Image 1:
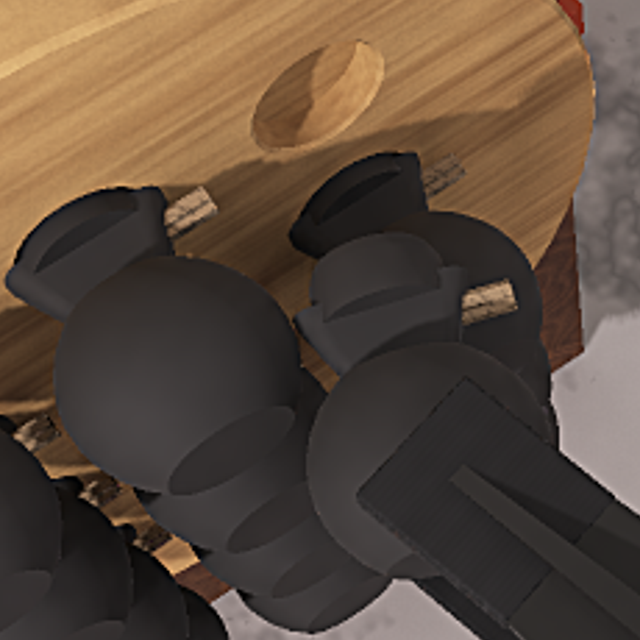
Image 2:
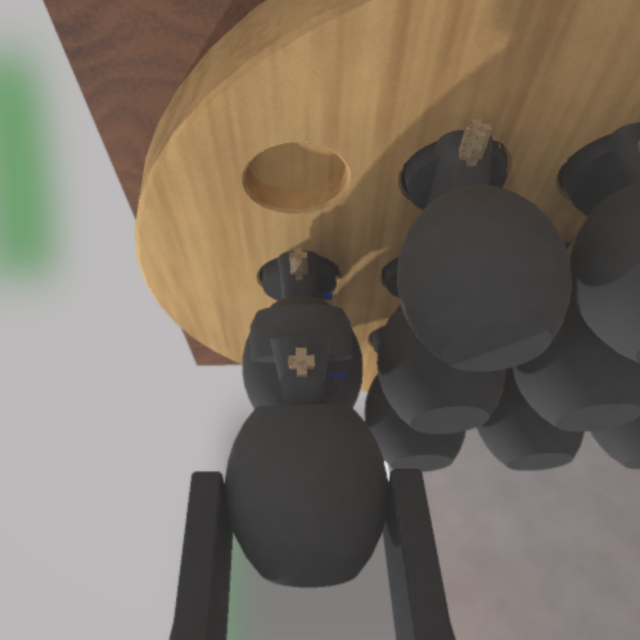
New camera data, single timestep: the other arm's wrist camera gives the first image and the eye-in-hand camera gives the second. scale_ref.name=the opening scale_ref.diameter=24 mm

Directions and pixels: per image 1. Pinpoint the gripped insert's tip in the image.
(371, 263)

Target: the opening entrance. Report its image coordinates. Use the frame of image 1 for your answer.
(318, 99)

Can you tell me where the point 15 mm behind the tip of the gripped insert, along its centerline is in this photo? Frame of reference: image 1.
(396, 346)

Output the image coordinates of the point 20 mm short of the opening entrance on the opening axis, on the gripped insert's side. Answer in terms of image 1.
(386, 188)

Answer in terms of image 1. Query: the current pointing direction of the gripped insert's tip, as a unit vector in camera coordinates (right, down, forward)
[-0.31, -0.92, 0.24]

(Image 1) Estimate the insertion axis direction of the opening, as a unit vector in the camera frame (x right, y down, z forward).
[-0.59, -0.78, 0.21]

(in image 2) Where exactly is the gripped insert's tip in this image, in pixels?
(299, 312)

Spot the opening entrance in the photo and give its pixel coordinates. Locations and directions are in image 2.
(296, 180)

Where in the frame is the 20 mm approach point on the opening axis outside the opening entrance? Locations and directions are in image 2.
(298, 252)

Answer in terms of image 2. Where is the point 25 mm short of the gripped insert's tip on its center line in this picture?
(304, 432)

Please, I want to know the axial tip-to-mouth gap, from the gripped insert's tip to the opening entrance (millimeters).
29.6

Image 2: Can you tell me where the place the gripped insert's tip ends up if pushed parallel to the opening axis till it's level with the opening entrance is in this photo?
(296, 205)

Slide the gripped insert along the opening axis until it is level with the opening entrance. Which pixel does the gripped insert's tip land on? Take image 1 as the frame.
(271, 127)

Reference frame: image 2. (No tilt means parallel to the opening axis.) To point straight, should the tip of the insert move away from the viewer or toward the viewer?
away

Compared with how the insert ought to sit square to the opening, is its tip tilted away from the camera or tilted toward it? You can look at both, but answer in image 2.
Toward it

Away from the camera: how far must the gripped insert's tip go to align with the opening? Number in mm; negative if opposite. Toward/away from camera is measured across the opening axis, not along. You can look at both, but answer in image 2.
-9.2

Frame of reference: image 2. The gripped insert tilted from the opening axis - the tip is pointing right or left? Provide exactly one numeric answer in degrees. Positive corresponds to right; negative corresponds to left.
0

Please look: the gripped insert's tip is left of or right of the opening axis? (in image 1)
left
